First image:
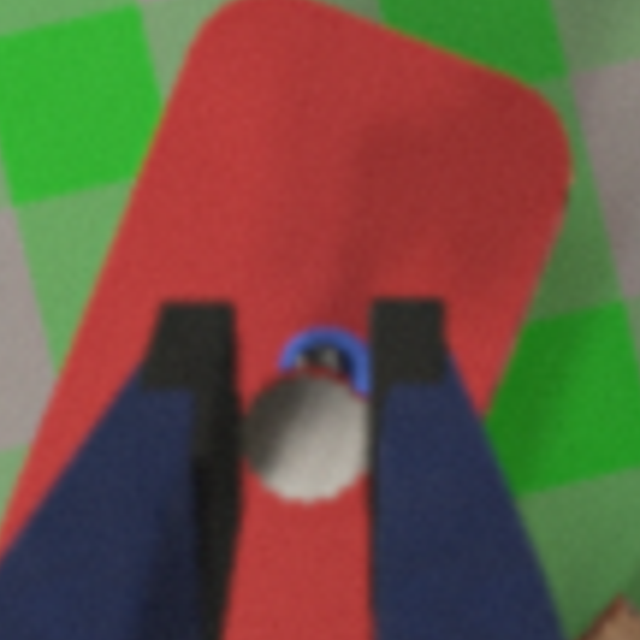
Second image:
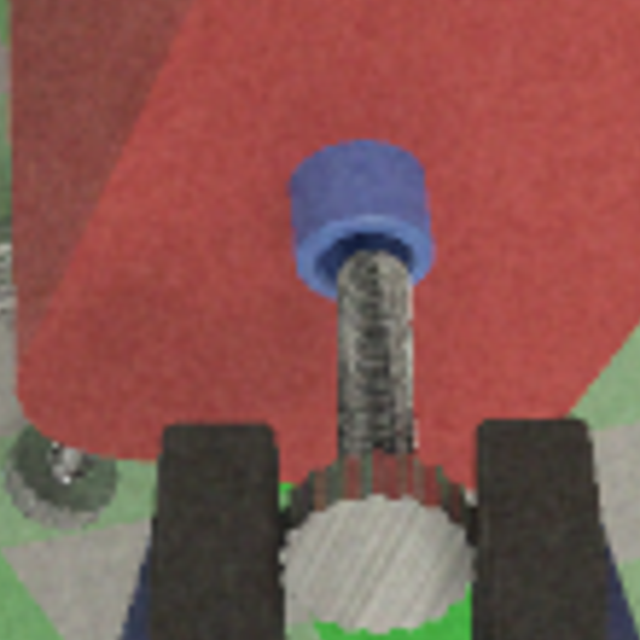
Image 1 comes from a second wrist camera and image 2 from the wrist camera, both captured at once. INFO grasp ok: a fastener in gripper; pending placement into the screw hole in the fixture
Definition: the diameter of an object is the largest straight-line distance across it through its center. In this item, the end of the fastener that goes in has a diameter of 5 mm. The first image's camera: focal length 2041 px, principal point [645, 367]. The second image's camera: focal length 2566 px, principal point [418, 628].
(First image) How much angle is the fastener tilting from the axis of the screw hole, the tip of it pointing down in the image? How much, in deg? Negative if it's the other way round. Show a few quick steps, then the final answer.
Tip at [317, 367]
20 mm back along its center line: [309, 417]
If it were straight, that would be at [292, 368]
The difference has a component of 49.1 px down in the image
At about 10.73 px/mm, that's 49.1 / 10.73 = 4.6 mm
Its tail end leans asin(4.6 / 20) = 13° that way, so its tip points up in the image
So: -13
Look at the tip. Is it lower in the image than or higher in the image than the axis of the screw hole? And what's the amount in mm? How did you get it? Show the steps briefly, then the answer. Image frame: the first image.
Tip at [317, 367], screw hole at [323, 372]
Gap along the axis ≈ 0.7 mm
Pushed straight in, it lands at [318, 367]
Its miss has a component of 5.5 px up in the image
Scale that way ≈ 9.69 px/mm
Offset = 5.5 / 9.69 = 0.6 mm
So: higher, 0.6 mm
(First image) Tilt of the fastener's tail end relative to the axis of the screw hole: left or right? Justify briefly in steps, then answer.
Tip at [317, 367]
20 mm back along its center line: [309, 417]
If it were straight, that would be at [292, 368]
The difference has a component of 16.0 px right
At about 10.8 px/mm, that's 16.0 / 10.8 = 1.5 mm
Its tail end leans asin(1.5 / 20) = 4° that way, so its tip points left
So: right
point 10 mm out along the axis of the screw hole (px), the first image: [311, 373]
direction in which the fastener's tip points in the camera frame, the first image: [-0.12, -0.24, 0.96]
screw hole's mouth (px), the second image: [365, 264]
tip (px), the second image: [373, 277]
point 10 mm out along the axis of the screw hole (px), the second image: [378, 387]
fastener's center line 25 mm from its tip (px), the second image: [377, 543]
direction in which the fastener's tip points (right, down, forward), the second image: [-0.02, -0.74, 0.68]
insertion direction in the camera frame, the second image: [-0.09, -0.87, 0.49]
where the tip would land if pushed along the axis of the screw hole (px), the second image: [372, 269]
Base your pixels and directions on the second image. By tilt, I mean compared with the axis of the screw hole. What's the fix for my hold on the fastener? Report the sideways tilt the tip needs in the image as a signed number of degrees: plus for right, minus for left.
-3°
